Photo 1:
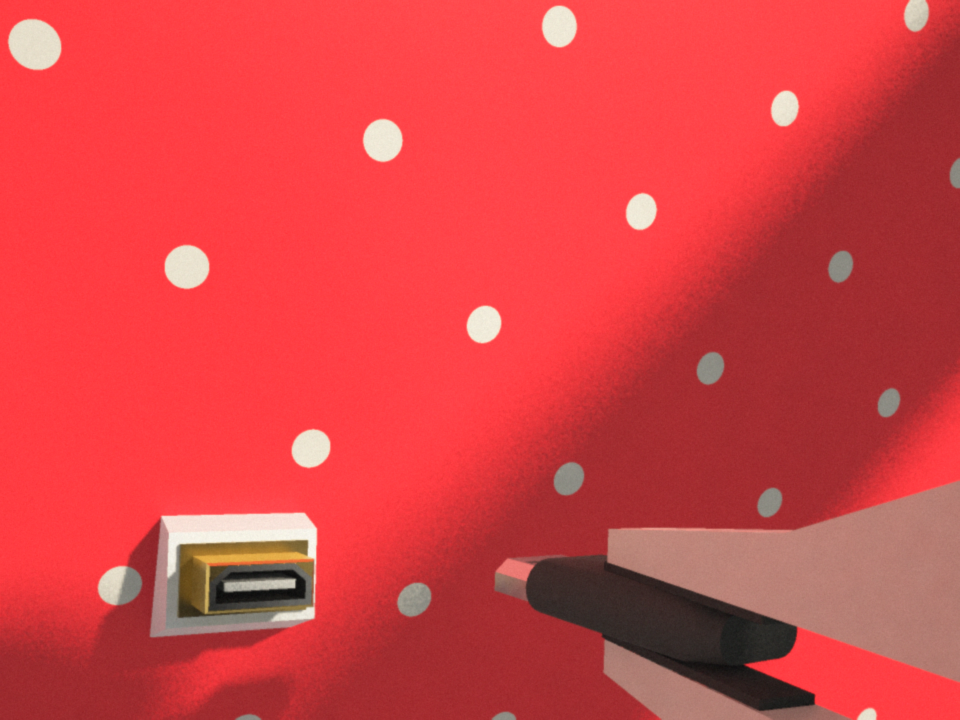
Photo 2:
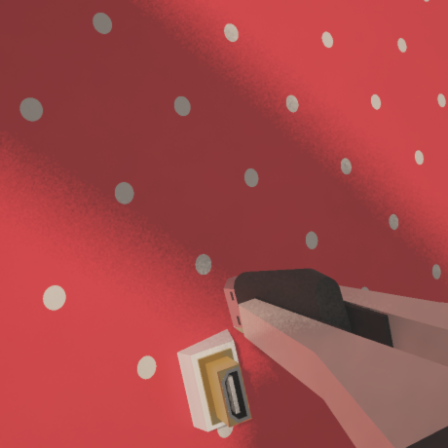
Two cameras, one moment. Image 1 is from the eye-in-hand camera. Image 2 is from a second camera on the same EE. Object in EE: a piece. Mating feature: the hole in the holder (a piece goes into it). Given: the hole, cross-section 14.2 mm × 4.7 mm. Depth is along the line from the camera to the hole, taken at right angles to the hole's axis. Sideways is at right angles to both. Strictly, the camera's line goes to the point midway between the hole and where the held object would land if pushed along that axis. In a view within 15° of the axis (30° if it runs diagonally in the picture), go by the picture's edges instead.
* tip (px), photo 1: (533, 571)
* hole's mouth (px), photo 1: (261, 586)
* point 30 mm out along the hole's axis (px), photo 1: (324, 617)
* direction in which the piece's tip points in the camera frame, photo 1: [-0.55, 0.00, 0.83]
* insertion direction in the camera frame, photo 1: [-0.46, 0.06, 0.89]
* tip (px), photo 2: (235, 305)
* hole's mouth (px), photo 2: (235, 395)
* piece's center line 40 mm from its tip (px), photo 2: (324, 310)
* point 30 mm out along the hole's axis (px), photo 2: (283, 430)
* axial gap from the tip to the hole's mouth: 26.5 mm
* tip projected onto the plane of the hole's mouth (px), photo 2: (198, 291)
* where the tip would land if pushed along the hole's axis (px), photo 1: (455, 552)
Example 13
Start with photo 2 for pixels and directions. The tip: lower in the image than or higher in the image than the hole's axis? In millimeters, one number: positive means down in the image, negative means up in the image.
-21.4
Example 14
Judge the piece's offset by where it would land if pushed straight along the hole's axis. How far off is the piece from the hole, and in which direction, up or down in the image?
21.4 mm up
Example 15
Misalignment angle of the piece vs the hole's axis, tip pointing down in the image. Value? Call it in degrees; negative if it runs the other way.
+6.9
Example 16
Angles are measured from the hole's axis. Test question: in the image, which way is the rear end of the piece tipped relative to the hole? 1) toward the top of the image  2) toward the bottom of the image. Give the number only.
1
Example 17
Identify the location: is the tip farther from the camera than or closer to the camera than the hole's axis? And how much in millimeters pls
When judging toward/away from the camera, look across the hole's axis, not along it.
closer, 26.0 mm
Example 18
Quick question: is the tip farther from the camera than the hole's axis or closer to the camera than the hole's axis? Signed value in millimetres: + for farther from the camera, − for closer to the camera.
-26.0
